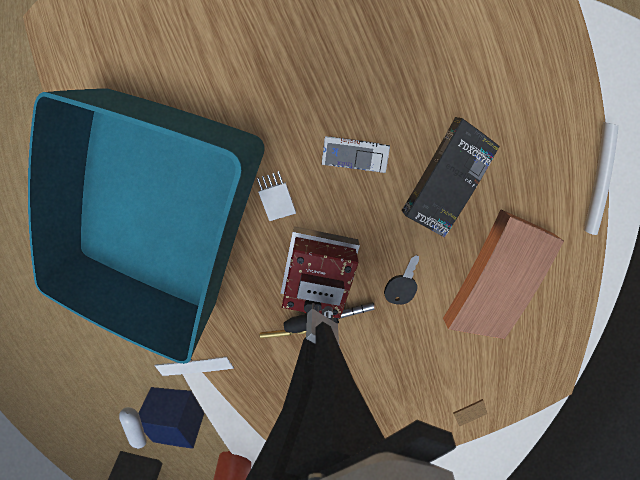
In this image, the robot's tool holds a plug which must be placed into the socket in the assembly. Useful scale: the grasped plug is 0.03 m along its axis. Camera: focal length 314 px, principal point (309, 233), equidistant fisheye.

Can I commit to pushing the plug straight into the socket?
Not yet. Turn the plug 25.9° counterclockwise, as seen from its rear end. Shift the plug 1 mm left and 5 mm to the near side. Then slide it straight in.
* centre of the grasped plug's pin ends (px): (322, 309)
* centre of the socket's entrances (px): (320, 293)
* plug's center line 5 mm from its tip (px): (322, 315)
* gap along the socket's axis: 9 mm
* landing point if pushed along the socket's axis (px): (322, 300)
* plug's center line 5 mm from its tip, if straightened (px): (322, 315)
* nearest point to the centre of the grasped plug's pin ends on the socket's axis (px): (320, 302)
